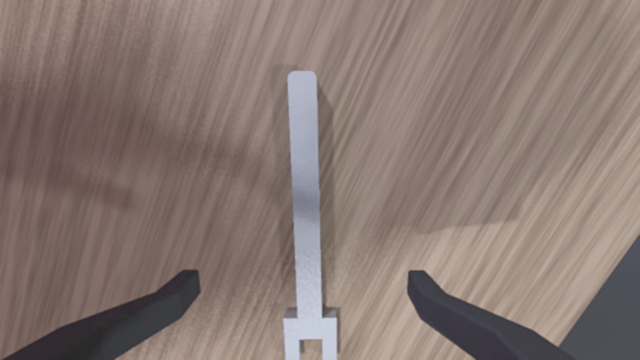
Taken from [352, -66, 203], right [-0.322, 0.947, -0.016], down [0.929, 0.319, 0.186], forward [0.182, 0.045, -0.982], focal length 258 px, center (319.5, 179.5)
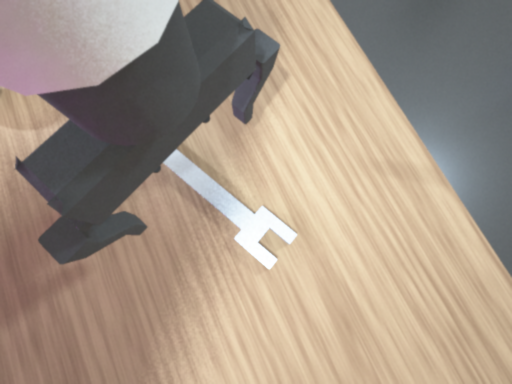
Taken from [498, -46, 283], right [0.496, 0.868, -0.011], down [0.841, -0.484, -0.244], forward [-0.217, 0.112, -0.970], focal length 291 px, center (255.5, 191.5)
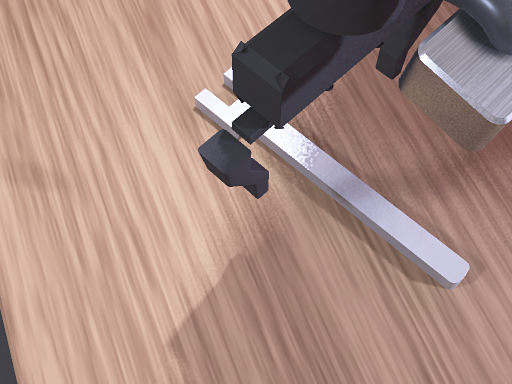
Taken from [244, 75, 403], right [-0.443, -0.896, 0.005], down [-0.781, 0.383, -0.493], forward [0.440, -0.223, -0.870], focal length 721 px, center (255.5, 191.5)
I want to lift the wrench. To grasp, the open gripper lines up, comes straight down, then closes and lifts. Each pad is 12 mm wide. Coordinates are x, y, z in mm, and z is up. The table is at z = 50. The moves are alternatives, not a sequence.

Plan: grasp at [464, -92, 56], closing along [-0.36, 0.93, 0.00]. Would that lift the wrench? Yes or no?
No

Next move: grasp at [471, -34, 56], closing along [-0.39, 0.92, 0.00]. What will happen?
It's held firmly, and lifts cleanly.

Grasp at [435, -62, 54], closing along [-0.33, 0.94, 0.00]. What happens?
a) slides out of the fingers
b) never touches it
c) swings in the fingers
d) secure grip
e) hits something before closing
d

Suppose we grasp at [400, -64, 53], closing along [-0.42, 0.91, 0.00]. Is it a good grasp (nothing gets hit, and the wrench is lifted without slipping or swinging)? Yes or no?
Yes

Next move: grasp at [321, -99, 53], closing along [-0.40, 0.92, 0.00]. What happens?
The fingers miss it, and close on air.

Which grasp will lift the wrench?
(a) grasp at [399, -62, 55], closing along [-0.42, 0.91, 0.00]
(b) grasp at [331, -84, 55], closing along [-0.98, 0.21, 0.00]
(a)

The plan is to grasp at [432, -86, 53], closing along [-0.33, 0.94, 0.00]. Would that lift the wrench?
Yes.

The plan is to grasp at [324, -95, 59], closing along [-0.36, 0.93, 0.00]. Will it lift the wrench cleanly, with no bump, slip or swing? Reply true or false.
false

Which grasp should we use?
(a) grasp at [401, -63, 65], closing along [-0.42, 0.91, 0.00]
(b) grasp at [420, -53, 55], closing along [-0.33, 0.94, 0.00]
(b)
